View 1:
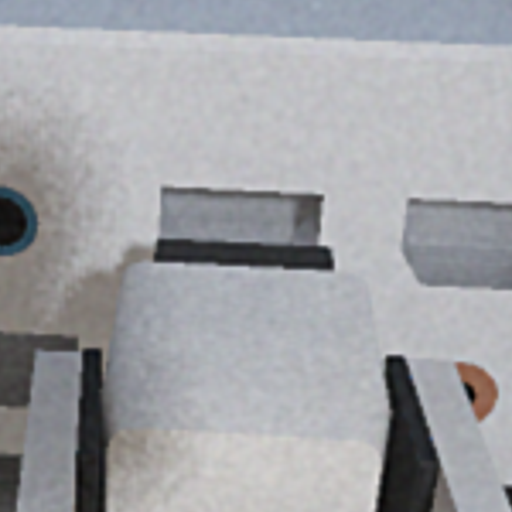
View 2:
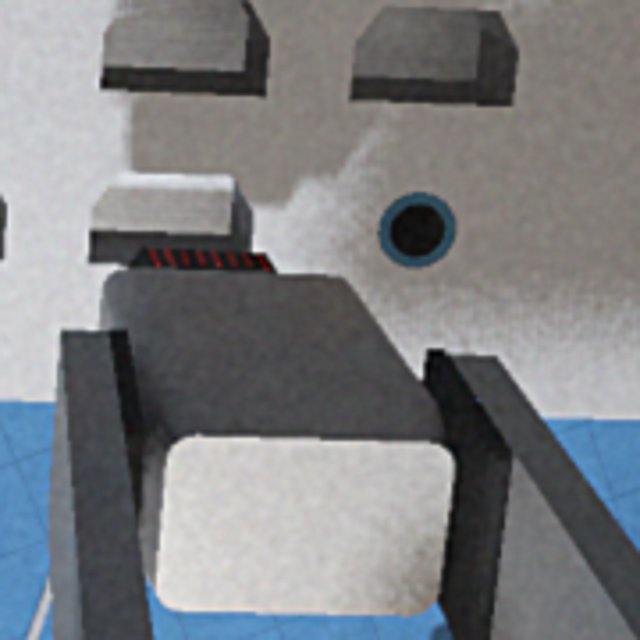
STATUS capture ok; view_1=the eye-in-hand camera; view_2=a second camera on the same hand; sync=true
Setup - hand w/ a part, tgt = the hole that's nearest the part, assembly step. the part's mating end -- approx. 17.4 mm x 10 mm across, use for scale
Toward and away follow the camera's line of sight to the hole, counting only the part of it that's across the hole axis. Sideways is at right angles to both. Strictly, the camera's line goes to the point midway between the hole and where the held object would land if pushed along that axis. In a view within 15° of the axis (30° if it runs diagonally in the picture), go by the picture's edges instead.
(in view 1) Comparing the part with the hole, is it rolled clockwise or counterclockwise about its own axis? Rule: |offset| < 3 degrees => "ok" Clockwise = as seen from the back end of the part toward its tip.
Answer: ok
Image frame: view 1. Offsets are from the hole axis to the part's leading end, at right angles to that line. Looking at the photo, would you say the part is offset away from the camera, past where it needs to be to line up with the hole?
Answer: No
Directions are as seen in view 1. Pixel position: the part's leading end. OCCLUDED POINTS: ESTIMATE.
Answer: [240, 286]
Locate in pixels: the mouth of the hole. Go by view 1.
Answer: [238, 233]
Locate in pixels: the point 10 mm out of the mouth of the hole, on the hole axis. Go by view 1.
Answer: [238, 274]
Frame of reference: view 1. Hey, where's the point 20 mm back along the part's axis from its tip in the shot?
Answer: [240, 388]
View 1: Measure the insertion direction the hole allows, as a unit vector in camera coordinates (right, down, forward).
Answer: [0.09, -0.52, 0.85]
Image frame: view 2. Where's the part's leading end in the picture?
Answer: [199, 297]
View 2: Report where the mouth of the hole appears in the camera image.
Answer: [172, 221]
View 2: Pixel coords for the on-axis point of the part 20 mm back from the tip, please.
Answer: [246, 400]
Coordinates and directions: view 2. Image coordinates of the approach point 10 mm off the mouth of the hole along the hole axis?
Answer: [190, 257]
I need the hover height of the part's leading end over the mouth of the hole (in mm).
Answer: 16
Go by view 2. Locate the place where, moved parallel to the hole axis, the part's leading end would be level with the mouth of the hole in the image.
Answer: [170, 235]
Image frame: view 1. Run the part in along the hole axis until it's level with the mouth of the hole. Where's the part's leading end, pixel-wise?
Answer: [241, 220]
